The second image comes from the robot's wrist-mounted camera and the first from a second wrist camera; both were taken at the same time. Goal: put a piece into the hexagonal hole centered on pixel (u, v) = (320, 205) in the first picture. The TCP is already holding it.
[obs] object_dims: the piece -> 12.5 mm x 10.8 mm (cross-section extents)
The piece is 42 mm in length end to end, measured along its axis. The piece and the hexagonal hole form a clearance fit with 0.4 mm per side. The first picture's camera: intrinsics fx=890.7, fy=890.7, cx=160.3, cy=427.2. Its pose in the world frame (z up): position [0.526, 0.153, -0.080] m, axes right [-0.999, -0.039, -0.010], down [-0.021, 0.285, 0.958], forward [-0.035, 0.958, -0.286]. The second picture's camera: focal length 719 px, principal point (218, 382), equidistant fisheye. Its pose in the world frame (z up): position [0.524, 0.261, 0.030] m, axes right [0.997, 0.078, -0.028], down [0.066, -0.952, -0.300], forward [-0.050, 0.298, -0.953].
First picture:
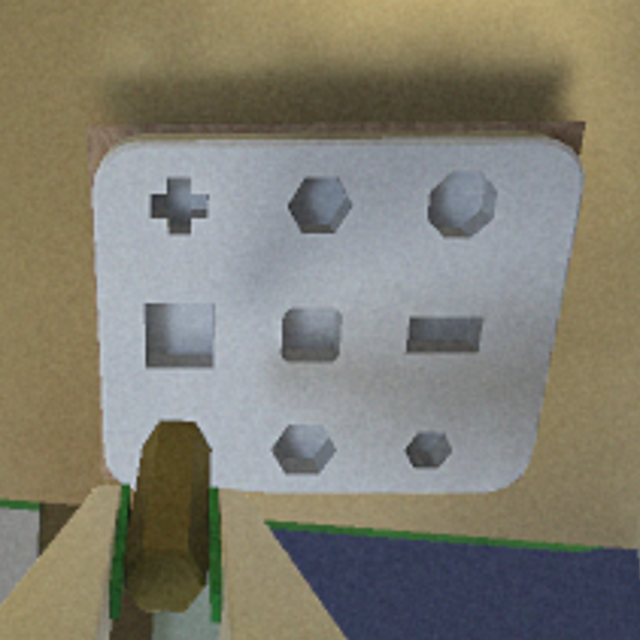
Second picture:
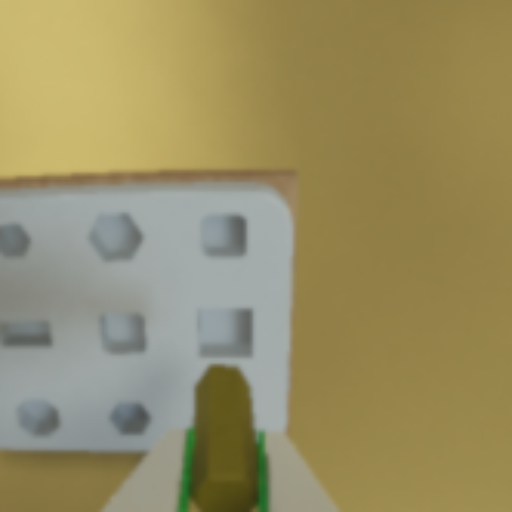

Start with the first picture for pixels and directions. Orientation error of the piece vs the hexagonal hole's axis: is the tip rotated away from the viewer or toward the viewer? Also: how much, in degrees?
0°

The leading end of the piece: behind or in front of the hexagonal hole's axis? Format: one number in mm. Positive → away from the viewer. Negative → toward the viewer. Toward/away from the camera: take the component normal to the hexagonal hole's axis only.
27

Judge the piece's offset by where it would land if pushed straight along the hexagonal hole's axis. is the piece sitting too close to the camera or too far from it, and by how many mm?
too far from the camera, 27 mm

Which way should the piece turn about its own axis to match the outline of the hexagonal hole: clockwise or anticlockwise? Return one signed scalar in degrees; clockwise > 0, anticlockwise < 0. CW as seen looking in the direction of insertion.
-2

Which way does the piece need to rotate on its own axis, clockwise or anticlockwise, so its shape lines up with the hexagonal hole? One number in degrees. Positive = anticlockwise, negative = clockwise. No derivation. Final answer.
2

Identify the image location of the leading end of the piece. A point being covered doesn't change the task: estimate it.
(177, 445)

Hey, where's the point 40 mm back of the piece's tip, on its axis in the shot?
(164, 577)

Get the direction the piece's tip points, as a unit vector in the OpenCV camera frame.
[0.06, -0.45, 0.89]

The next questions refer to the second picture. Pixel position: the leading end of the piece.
(222, 384)

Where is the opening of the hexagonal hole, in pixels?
(130, 418)

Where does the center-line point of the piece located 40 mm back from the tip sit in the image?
(226, 496)

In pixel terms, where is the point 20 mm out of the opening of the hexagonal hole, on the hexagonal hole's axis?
(120, 457)

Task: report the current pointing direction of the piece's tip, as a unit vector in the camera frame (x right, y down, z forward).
[-0.01, -0.49, 0.87]

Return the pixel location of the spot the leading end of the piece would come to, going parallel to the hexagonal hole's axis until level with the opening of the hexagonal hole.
(226, 312)

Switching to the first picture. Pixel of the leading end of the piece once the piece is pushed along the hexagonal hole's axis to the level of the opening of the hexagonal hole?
(179, 363)
